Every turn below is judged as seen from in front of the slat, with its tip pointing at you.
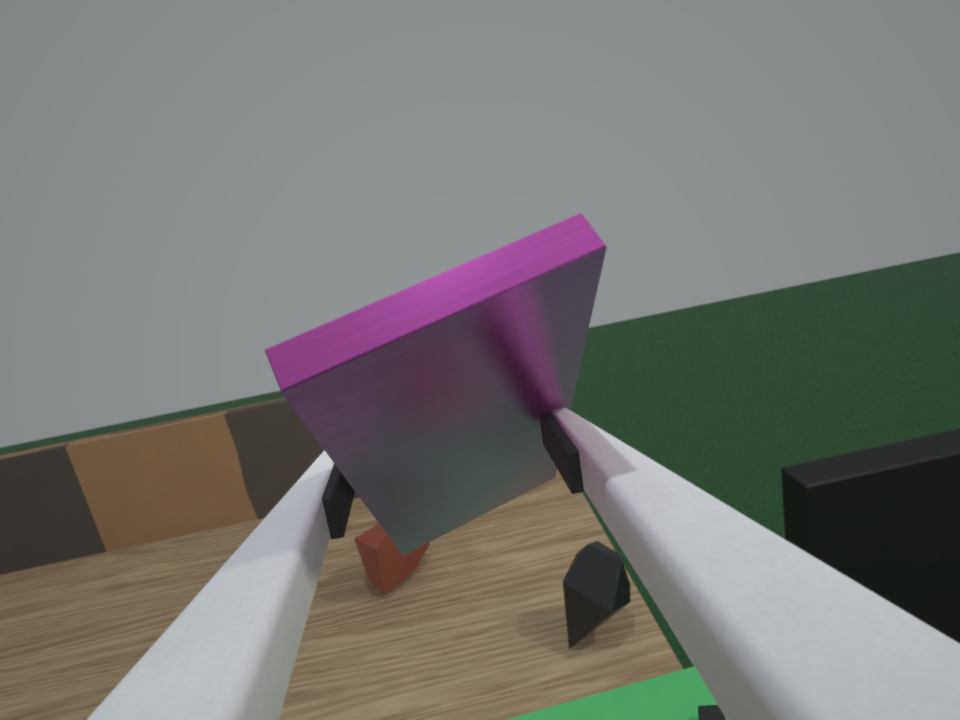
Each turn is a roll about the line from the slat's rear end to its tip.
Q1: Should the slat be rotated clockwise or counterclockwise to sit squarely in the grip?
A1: Counterclockwise
